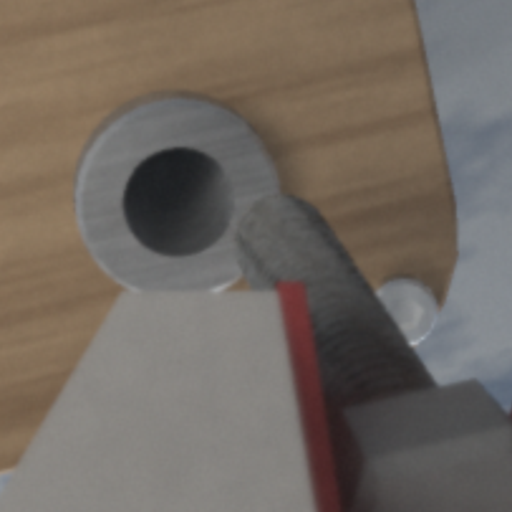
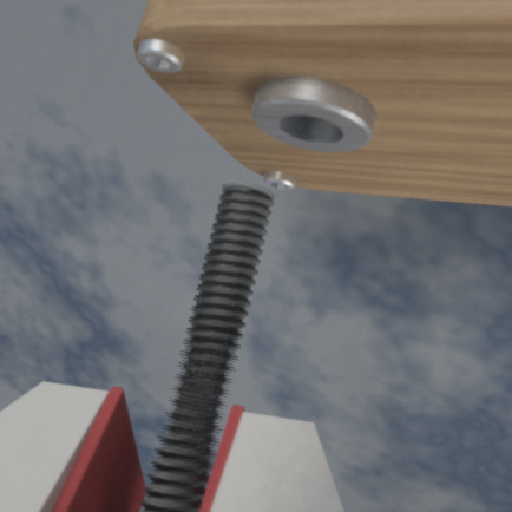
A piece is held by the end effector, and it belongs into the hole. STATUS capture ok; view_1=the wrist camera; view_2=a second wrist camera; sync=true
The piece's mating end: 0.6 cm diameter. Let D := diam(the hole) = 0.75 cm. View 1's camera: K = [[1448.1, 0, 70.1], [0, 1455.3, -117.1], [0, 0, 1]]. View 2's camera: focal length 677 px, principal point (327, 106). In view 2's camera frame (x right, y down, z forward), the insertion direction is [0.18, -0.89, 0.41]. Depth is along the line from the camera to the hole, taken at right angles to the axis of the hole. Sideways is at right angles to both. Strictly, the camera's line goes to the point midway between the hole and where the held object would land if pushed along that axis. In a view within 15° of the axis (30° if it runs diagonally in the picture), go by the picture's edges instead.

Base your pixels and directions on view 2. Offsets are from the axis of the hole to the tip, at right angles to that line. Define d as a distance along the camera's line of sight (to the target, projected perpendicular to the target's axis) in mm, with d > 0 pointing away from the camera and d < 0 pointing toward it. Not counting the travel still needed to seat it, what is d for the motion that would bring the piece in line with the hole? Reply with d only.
-1.2
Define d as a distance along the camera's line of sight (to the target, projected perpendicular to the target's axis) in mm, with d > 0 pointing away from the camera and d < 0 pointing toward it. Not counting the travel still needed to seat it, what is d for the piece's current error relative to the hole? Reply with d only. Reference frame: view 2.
1.2
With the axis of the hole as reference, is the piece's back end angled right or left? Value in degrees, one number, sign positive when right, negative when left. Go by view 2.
0
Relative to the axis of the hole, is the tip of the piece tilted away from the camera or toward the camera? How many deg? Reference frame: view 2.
0°
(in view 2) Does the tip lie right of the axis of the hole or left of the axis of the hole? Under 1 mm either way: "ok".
Left
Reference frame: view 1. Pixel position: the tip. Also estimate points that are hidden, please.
(279, 238)
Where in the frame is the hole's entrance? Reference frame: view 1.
(178, 202)
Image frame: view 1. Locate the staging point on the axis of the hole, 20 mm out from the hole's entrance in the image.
(223, 317)
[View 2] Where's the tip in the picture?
(249, 190)
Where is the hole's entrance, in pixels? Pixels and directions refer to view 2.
(310, 129)
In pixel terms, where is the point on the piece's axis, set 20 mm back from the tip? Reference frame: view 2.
(202, 386)
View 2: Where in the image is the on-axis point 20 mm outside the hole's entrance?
(272, 311)
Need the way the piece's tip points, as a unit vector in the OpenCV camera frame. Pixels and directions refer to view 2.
[0.18, -0.89, 0.41]
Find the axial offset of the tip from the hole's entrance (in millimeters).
8.0
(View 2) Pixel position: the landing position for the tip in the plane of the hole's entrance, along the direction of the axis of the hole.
(265, 123)
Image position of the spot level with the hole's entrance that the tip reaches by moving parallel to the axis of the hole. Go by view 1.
(257, 199)
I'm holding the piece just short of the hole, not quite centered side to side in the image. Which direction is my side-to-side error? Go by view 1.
Rightward.
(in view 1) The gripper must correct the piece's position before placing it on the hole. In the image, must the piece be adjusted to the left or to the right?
To the left
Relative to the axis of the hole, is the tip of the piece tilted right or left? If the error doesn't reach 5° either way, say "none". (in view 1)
none
